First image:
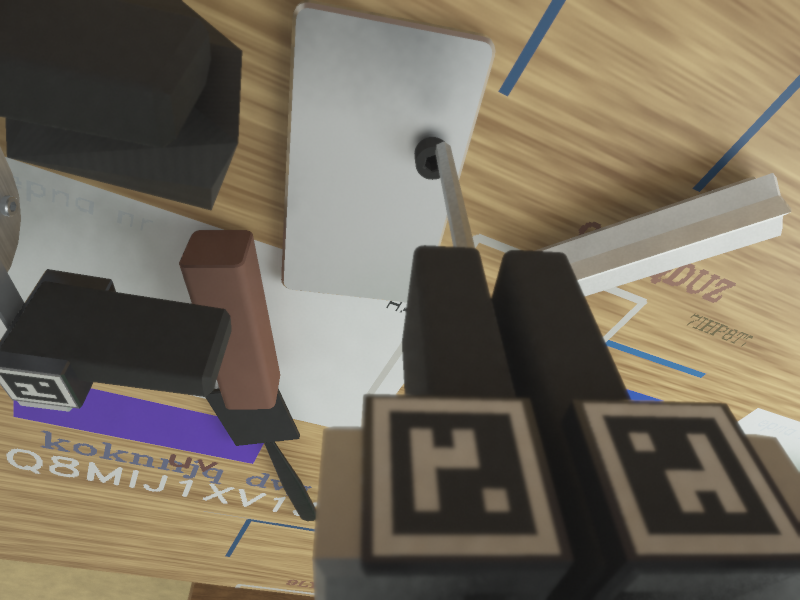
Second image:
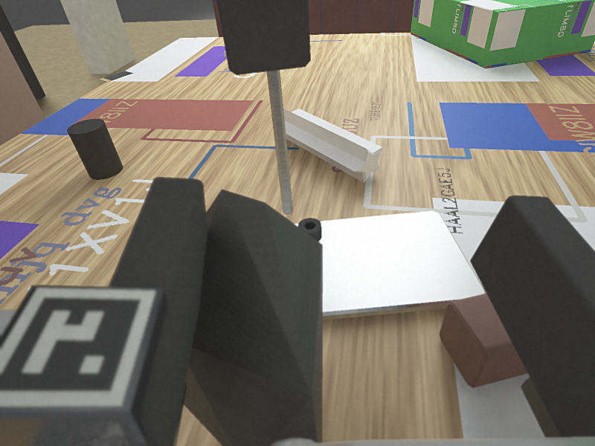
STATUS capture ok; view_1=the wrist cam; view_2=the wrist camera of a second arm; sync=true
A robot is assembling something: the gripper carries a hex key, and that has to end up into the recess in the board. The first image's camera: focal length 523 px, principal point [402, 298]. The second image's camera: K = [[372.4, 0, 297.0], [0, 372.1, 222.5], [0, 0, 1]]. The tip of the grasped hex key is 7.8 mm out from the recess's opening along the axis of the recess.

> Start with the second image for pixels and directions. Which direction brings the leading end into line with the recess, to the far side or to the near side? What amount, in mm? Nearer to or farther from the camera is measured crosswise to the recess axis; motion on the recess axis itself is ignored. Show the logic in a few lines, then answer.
The second image: leading end at [288, 212], recess at [309, 225]
The first image: leading end at [442, 148], recess at [433, 163]
Let g be the gap along the axis, d the offset away from the second image's camera, and s the offset to the right in the second image
s ≈ -8.3 mm
In the second image it looks 5.6 mm out along the axis: 0.77 g + 0.64 d + 0.02 s = 5.6
In the first image it looks 2.9 mm across the axis (right is positive): 0.92 d - 0.39 s = 2.9
Solving: g = 7.8 mm, d = -0.4 mm
Final answer: far side, 0.4 mm
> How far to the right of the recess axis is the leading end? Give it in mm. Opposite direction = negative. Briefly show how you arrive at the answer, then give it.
Leading end at [288, 212], recess at [309, 225]
Gap along the axis ≈ 7.8 mm
Pushed straight in, it lands at [289, 227]
Its miss has a component of 20.2 px left
Scale that way ≈ 2.45 px/mm
Offset = 20.2 / 2.45 = 8.2 mm
Final answer: -8.2
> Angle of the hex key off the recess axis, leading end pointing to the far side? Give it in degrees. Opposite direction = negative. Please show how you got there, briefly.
Leading end at [288, 212]
50 mm back along its center line: [274, 85]
If it were straight, that would be at [274, 85]
The difference has a component of 0.0 px to the near side
At about 1.11 px/mm, that's 0.0 / 1.11 = 0.0 mm
Its rear end leans asin(0.0 / 50) = 0° that way
Final answer: 0
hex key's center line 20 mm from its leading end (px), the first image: [451, 189]
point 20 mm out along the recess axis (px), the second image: [307, 184]
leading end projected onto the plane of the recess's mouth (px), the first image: [439, 135]
